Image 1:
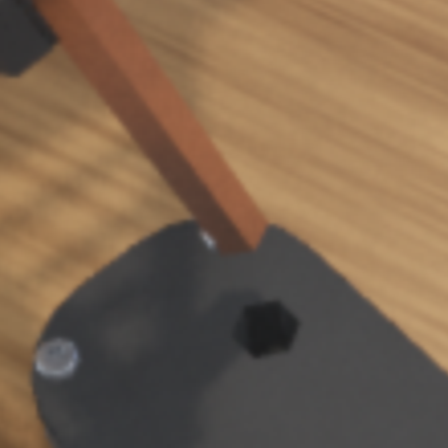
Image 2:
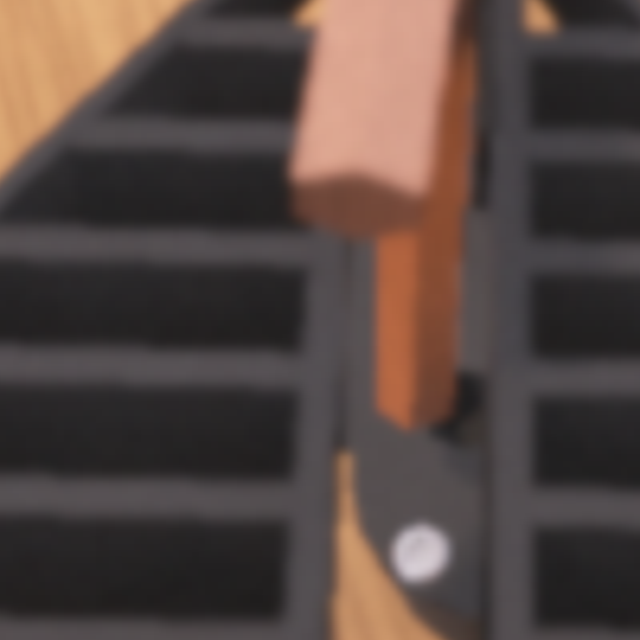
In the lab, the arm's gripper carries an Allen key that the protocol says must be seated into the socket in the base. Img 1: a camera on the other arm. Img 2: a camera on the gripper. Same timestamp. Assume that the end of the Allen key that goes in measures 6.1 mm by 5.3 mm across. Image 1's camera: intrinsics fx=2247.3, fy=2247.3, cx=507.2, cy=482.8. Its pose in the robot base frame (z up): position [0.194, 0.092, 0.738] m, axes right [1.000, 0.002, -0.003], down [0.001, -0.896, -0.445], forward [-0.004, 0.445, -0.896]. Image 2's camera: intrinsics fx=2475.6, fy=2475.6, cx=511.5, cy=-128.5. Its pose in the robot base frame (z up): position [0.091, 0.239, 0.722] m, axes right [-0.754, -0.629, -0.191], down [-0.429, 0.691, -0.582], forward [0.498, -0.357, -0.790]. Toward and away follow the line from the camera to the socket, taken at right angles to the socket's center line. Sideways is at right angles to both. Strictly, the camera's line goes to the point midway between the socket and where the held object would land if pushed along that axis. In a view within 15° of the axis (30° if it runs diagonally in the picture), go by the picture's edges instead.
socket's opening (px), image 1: x=266, y=328
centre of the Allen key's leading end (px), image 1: x=238, y=228
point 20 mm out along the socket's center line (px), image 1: x=243, y=214
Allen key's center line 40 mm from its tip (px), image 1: x=83, y=17
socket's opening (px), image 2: x=466, y=409
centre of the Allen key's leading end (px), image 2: x=415, y=393
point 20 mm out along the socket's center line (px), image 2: x=407, y=291
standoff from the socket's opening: 11.9 mm
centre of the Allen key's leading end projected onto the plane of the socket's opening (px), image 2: x=451, y=459
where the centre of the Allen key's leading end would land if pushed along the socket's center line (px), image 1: x=251, y=295
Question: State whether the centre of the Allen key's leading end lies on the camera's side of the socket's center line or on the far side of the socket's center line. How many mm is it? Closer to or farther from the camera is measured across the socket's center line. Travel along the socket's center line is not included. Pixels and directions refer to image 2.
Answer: camera's side, 3.0 mm
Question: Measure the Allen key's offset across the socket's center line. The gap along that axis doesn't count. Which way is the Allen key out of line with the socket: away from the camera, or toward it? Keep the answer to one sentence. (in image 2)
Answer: It is out of line toward the camera.
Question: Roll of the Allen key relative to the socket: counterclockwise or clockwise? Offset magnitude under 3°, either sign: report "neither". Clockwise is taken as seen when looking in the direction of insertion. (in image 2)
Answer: clockwise
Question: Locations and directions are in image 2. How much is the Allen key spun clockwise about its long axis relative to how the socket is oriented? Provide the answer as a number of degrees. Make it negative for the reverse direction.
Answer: 10.1
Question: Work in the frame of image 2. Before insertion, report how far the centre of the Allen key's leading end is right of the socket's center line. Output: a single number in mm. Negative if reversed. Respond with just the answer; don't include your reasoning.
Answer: -2.8
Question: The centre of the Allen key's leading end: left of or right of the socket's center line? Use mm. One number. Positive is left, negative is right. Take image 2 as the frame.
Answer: 2.8
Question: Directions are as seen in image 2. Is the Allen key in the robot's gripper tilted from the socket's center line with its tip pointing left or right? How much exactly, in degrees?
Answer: left, 12.2°
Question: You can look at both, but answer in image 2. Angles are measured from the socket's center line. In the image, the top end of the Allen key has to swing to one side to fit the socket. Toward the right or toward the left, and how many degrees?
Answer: Toward the left, 12.2°
